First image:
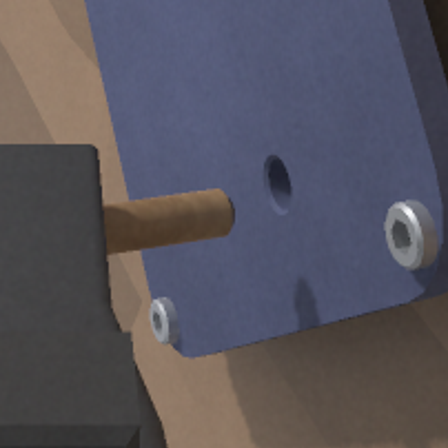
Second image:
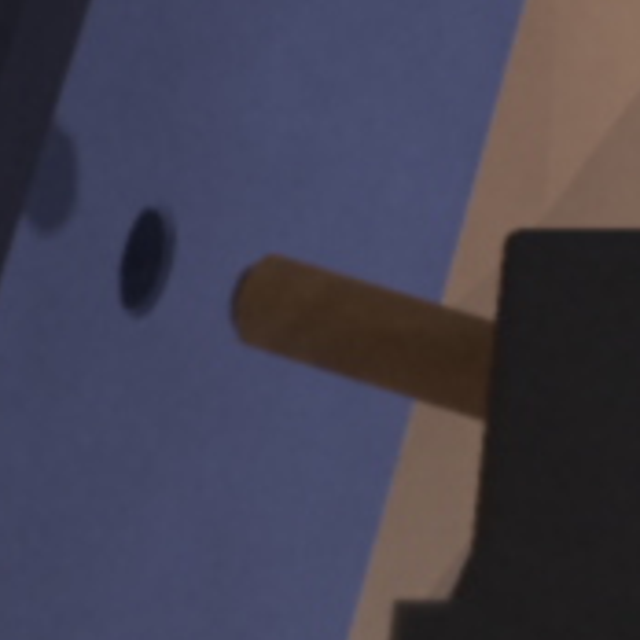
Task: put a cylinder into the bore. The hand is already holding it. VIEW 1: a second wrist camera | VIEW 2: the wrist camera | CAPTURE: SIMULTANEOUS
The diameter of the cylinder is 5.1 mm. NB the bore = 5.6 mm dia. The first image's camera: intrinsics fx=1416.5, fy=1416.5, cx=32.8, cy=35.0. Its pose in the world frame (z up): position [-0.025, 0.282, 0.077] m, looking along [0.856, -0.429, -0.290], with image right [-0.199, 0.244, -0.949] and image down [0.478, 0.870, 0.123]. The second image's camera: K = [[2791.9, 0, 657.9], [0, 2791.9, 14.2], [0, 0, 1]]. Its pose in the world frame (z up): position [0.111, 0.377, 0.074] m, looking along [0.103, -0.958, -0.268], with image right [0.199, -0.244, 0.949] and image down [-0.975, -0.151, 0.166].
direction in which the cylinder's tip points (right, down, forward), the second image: [-0.93, -0.25, 0.28]
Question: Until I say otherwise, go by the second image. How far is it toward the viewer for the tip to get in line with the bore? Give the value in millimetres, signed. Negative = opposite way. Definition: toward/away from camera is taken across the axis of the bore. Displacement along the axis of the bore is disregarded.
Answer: -2
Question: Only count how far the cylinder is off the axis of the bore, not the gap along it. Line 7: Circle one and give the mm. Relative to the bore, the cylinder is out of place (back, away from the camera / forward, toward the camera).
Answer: Forward, toward the camera, 2 mm
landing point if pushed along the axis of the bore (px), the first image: (286, 201)
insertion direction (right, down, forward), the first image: [0.95, -0.12, 0.29]
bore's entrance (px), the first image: (277, 184)
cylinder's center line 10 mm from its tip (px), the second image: (416, 348)
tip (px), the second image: (244, 294)
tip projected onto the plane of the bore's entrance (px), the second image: (127, 269)
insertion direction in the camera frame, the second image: [-0.95, -0.17, 0.27]
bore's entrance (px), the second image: (148, 259)
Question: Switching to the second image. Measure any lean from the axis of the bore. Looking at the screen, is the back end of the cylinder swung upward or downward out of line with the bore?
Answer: downward
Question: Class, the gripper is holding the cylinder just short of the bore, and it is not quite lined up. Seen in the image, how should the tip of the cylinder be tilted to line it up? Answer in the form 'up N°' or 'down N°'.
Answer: down 5.0°
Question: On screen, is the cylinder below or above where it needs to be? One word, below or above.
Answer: below
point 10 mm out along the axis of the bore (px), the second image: (317, 295)
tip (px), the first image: (227, 211)
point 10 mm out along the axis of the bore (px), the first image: (191, 199)
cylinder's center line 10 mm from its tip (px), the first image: (141, 224)
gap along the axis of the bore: 7 mm
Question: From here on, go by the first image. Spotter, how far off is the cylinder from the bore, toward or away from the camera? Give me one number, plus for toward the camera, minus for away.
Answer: +1 mm
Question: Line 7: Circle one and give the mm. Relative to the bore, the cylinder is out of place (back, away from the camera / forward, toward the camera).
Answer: Forward, toward the camera, 1 mm
